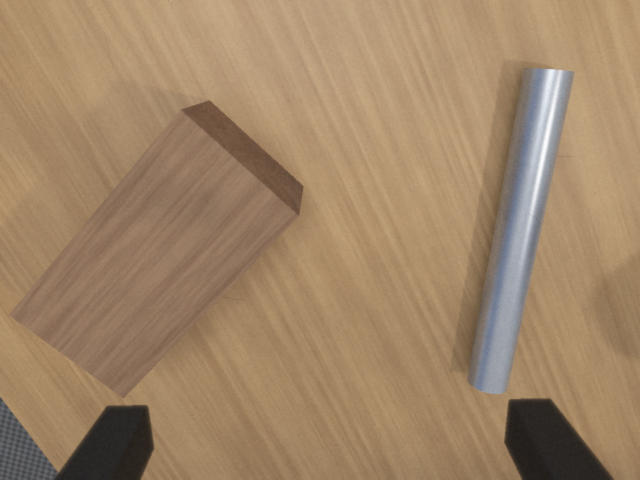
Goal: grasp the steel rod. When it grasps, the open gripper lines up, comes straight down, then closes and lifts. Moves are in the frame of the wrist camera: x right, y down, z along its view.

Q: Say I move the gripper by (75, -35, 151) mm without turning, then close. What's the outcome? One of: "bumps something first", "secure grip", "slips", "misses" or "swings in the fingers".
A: secure grip

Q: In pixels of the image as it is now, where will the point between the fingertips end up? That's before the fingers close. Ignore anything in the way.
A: (480, 241)

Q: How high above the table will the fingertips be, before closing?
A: 5 mm

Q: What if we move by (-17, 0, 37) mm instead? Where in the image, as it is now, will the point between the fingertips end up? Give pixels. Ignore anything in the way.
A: (260, 376)

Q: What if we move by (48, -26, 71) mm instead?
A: (472, 270)

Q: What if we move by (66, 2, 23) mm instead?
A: (604, 401)

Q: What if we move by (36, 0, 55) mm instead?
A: (447, 361)

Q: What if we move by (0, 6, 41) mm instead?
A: (325, 393)

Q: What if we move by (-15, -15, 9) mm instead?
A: (255, 338)

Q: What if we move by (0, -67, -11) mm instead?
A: (329, 63)
